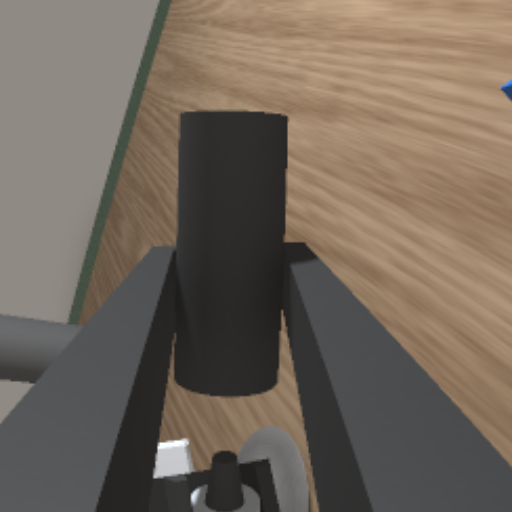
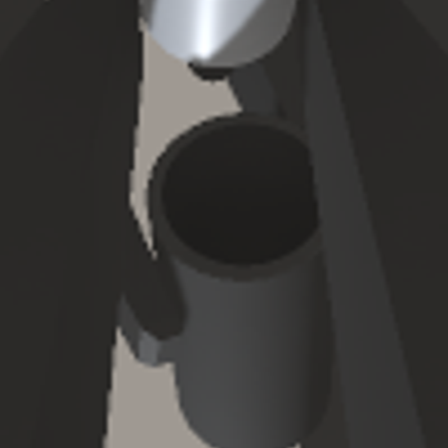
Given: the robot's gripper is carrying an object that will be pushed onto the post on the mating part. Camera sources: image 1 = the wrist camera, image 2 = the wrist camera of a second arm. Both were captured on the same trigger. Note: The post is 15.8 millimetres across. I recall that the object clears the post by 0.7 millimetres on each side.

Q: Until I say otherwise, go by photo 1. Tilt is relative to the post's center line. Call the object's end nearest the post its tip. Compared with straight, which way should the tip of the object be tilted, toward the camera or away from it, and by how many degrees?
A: Away from the camera, 7°
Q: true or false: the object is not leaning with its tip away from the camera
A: true
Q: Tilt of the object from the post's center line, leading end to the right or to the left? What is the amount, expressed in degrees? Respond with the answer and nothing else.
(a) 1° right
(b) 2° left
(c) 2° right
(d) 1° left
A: b
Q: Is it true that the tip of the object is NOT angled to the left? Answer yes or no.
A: no
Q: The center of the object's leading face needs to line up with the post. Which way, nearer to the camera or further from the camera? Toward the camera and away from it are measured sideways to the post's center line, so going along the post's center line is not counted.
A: Nearer
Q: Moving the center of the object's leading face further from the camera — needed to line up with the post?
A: No
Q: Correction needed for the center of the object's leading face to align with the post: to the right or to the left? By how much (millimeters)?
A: Left, 0.2 mm
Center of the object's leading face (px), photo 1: x=225, y=379
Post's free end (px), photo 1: x=224, y=456
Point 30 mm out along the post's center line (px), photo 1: x=224, y=310
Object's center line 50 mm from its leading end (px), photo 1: x=233, y=123
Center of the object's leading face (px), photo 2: x=245, y=192
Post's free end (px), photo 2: x=212, y=61
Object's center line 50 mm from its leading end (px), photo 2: x=253, y=383
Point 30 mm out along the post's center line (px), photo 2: x=202, y=193
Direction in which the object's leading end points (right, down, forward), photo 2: [-0.06, -0.68, -0.73]
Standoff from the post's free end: 12.2 mm
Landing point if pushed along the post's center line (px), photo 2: x=252, y=137
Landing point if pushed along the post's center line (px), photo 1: x=225, y=433
